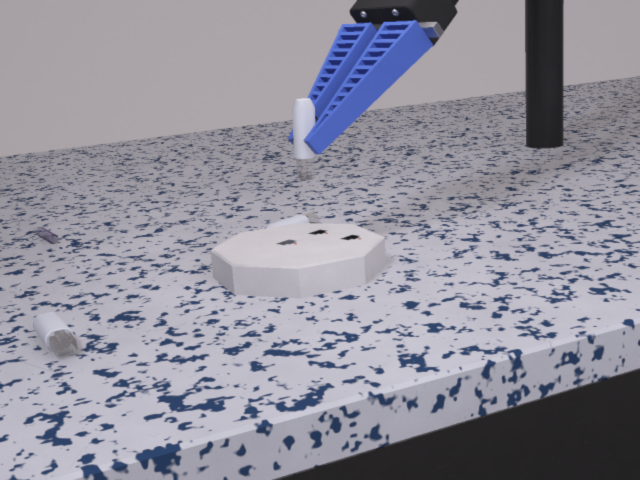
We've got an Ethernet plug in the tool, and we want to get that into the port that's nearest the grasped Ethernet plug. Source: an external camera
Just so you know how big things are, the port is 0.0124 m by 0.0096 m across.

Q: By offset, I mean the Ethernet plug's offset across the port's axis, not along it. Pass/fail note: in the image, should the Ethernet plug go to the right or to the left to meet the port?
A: To the right
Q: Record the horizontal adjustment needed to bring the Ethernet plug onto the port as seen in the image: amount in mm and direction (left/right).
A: 5 mm right
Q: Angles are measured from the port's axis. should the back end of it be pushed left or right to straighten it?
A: left
